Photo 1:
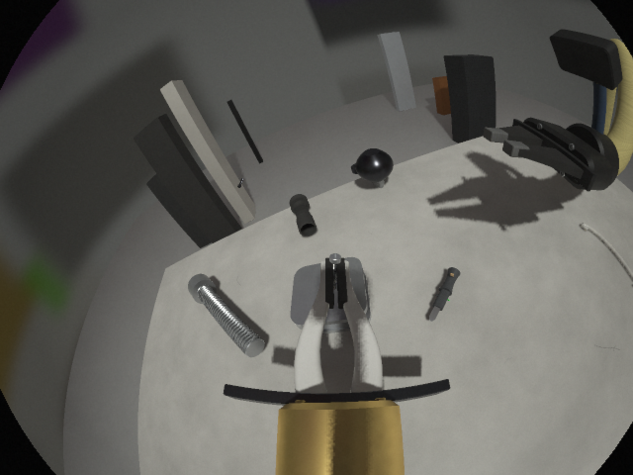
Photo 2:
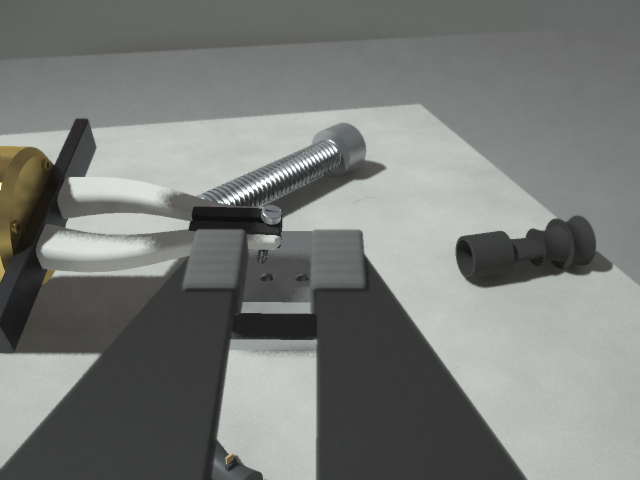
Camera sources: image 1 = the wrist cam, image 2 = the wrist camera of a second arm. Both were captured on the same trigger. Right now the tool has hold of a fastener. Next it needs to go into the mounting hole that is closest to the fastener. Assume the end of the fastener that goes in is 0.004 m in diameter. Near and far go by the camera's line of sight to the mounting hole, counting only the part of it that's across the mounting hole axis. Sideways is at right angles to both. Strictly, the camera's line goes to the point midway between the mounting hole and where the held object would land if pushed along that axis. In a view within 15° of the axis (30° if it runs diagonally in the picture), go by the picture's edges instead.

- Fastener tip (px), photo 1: [334, 287]
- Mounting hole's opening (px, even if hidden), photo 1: [340, 288]
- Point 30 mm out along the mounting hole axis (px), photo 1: [328, 265]
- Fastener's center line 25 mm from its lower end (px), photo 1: [335, 261]
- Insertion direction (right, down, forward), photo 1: [0.31, 0.66, 0.68]
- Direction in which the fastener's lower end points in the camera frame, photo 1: [0.00, 0.84, 0.54]
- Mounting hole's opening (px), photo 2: [266, 277]
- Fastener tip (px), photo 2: [261, 260]
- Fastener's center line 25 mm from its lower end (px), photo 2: [270, 218]
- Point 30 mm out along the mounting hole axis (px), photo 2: [263, 211]
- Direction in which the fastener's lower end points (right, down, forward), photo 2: [-0.21, 0.66, 0.72]
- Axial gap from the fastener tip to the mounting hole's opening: 5.9 mm
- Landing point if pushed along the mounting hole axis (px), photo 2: [262, 272]
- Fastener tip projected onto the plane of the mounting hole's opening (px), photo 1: [336, 291]
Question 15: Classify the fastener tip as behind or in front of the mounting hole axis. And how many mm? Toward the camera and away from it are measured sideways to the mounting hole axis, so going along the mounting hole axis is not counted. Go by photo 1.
In front, 0.8 mm
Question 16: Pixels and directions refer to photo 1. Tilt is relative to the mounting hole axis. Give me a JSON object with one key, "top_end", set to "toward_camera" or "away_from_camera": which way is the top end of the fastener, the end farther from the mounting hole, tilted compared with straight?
{"top_end": "away_from_camera"}
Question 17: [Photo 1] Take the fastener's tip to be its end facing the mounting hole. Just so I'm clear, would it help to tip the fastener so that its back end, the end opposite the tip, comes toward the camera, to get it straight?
Yes
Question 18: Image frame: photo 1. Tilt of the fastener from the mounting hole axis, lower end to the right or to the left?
Left
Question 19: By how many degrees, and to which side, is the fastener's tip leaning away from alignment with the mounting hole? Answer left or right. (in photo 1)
22 degrees, left
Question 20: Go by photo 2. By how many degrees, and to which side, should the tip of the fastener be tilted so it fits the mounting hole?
10° to the right
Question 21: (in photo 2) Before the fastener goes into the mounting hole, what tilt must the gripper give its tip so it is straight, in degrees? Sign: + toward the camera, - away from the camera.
+20°
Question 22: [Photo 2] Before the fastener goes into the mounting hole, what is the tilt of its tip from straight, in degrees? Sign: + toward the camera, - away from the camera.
-20°
